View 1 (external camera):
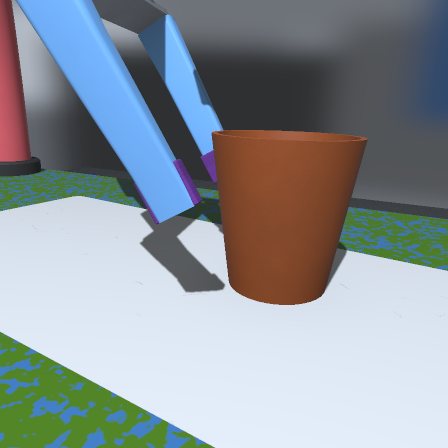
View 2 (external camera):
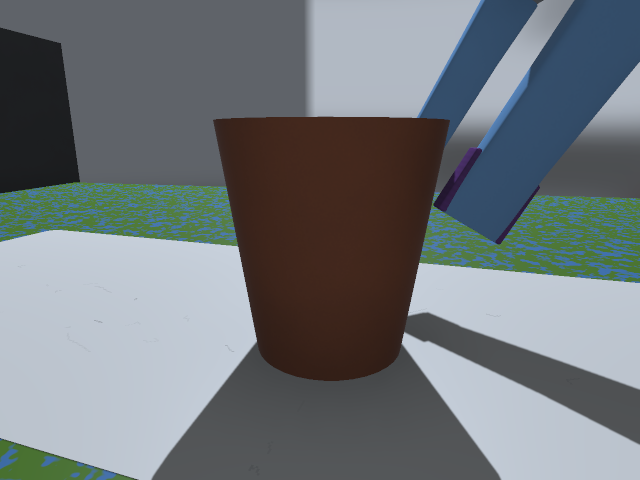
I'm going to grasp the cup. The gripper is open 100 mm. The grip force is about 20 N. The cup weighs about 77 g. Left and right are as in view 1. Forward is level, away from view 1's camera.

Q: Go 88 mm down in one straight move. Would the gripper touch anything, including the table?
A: Yes
